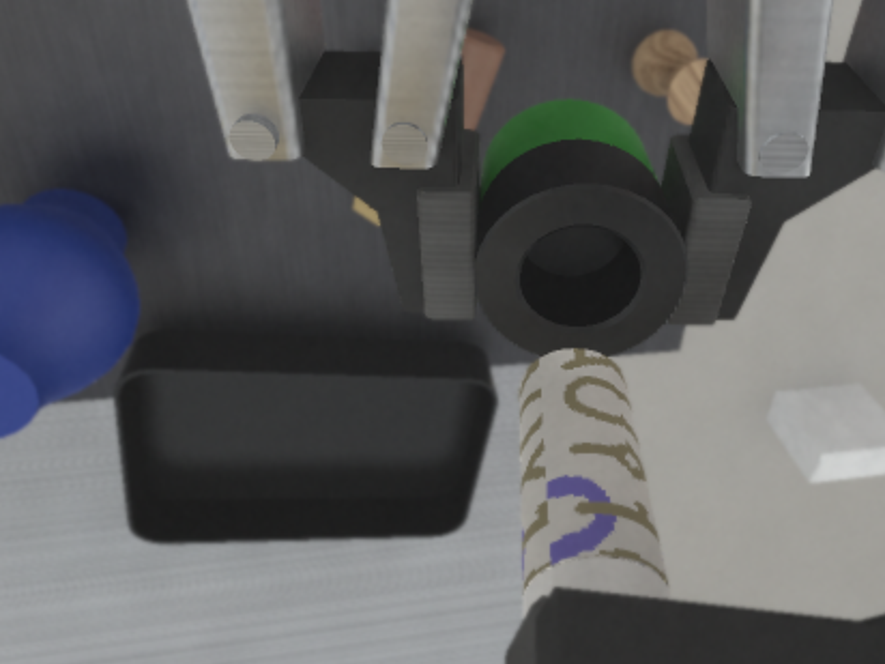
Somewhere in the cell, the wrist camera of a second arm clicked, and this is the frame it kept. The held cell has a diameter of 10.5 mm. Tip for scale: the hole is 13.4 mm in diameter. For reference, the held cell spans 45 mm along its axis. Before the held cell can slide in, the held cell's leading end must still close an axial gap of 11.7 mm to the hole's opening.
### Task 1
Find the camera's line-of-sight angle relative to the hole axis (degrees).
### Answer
35 degrees
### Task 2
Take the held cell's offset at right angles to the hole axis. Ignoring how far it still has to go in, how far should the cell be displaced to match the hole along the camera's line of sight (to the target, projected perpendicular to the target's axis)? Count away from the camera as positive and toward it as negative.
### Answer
-4.3 mm
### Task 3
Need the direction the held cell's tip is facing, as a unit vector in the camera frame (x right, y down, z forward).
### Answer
[0.02, -0.52, 0.85]
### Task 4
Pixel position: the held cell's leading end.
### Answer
[572, 387]
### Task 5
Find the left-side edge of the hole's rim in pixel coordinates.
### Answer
[520, 289]
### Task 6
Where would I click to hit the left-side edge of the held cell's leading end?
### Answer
[521, 392]
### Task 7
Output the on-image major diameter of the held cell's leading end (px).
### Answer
102 px
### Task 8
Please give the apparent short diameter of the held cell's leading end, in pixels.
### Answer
76 px
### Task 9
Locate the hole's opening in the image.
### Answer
[580, 281]
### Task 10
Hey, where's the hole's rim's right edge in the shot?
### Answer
[641, 273]
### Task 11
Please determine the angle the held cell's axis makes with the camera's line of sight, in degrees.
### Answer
43 degrees
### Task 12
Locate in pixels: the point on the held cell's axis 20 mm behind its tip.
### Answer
[593, 575]
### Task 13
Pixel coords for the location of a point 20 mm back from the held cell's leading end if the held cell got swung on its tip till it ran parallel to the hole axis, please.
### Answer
[593, 575]
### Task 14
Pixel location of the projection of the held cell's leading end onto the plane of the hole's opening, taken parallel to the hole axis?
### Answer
[563, 315]
